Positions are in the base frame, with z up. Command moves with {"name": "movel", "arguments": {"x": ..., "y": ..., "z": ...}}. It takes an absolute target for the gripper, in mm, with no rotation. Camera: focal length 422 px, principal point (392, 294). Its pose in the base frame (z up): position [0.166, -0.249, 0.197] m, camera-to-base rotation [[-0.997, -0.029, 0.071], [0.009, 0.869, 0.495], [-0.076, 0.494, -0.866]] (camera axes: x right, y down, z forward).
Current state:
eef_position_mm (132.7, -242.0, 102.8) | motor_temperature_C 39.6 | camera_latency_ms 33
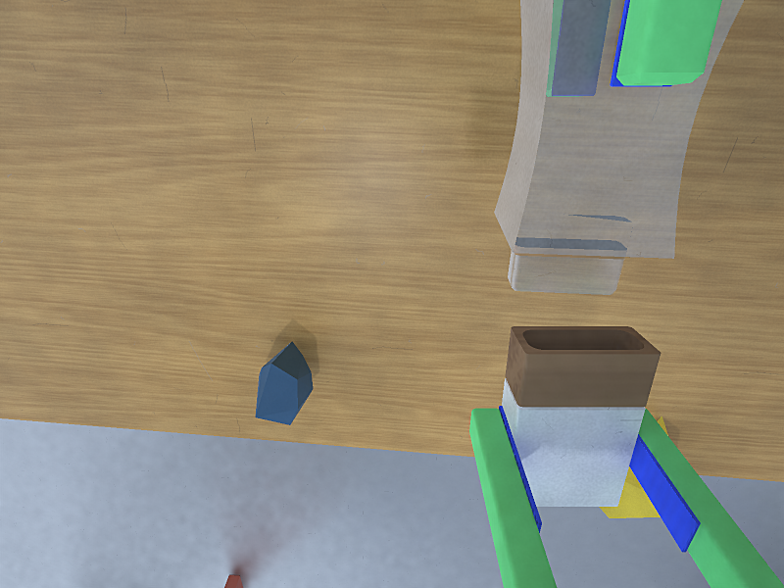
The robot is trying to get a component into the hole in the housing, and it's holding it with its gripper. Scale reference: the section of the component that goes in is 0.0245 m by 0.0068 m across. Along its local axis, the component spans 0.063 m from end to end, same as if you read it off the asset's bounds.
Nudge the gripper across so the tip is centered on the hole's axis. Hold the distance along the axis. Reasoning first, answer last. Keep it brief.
Now at (132.7, -242.0, 102.8)
Move by (-6.5, -0.3, 2.6)
x: 132.7 - 6.5 = 126.2
y: -242.0 - 0.3 = -242.3
z: 102.8 + 2.6 = 105.4
=> {"name": "movel", "arguments": {"x": 126.2, "y": -242.3, "z": 105.4}}

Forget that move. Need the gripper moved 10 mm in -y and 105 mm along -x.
{"name": "movel", "arguments": {"x": 27.7, "y": -252.0, "z": 102.8}}
